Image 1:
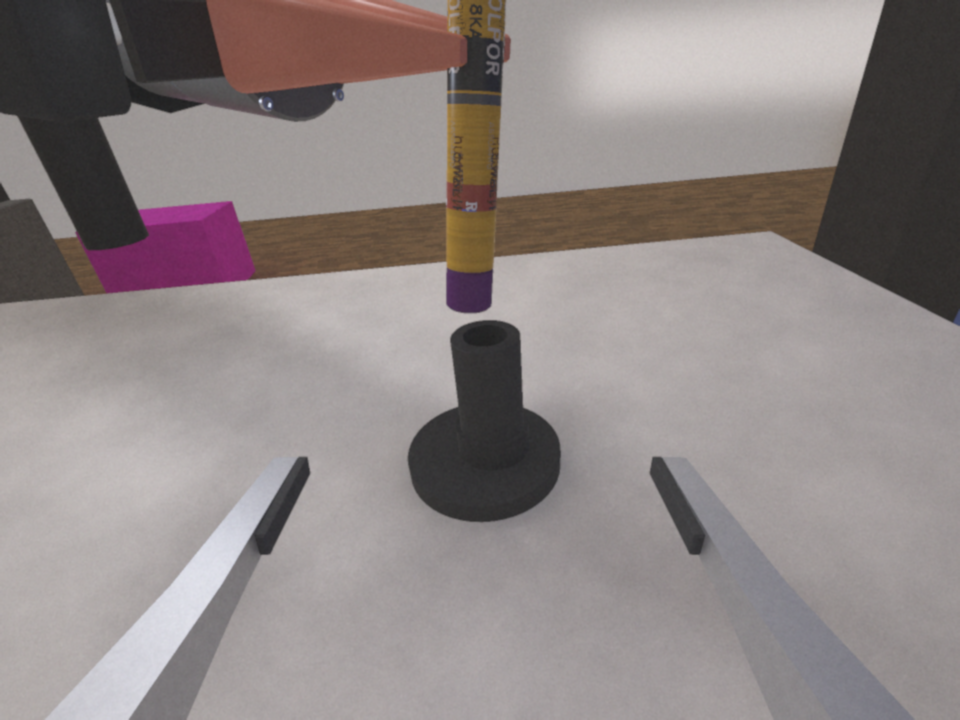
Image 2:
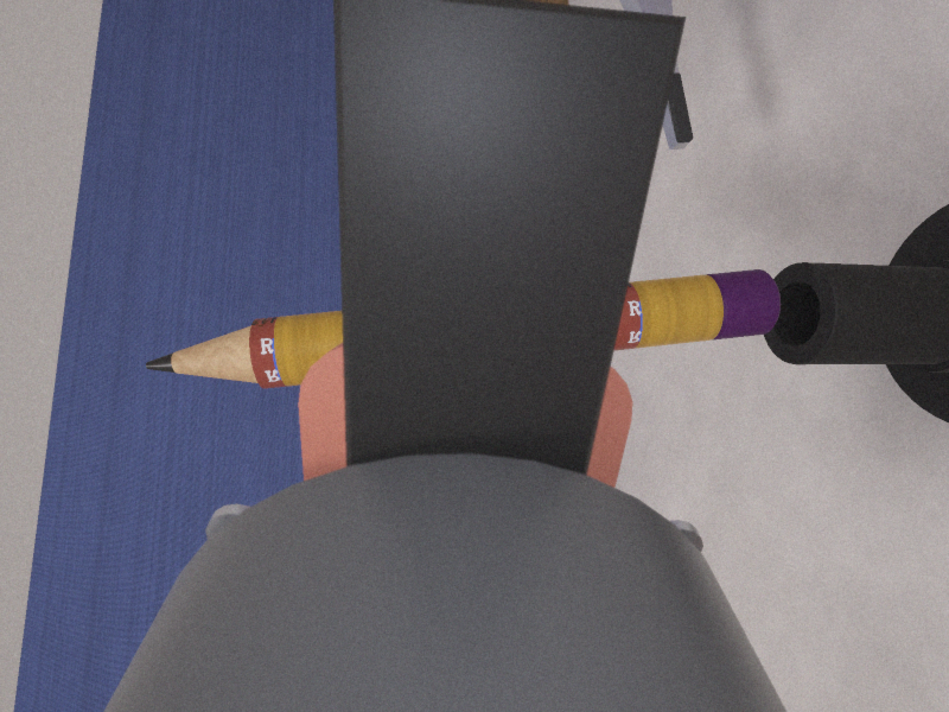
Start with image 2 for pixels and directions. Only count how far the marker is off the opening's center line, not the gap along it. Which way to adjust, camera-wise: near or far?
Far.

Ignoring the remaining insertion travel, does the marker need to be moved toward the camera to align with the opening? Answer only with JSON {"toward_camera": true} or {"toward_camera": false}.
{"toward_camera": false}

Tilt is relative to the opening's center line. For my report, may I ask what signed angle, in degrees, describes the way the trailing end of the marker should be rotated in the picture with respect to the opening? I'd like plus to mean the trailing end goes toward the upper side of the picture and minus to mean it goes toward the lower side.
+6.8°

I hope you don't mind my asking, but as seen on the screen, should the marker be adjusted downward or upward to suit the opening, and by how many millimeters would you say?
Downward, 2.9 mm

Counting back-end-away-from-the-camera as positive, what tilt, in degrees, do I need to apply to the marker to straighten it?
-4.9 degrees

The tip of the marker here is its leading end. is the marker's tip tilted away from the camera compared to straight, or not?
no
